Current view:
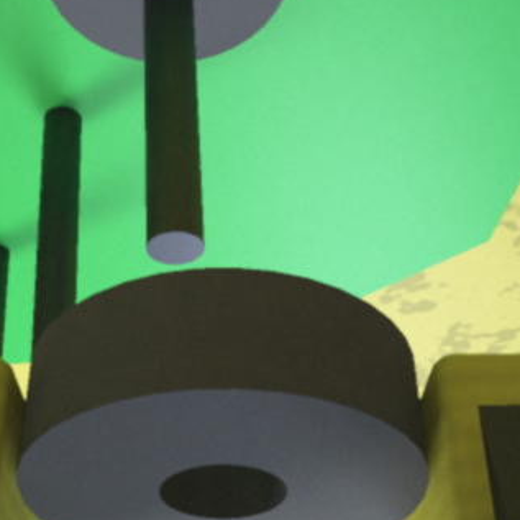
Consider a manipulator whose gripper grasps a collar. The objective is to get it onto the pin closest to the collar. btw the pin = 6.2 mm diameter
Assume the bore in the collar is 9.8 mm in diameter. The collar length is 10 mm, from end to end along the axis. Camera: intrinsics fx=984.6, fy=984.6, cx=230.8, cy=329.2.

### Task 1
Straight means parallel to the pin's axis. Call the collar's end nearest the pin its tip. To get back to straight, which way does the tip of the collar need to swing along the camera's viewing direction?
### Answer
Toward the camera
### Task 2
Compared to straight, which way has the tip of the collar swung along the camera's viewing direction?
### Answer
Away from the camera
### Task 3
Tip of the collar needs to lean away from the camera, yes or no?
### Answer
No
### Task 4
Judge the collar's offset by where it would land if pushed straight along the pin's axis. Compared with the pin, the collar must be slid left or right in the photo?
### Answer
Left
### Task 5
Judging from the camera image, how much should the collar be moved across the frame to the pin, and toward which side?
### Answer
3.9 mm toward the left
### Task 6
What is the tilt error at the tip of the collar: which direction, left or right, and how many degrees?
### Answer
Right, 3°
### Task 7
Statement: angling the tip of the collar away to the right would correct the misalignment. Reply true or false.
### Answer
false
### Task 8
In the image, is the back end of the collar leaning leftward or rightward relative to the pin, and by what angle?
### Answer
Leftward, 3°
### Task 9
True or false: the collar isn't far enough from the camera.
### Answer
True
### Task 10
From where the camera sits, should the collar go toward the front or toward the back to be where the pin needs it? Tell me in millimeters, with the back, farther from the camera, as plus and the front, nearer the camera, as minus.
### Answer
+13.7 mm
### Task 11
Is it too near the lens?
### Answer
Yes
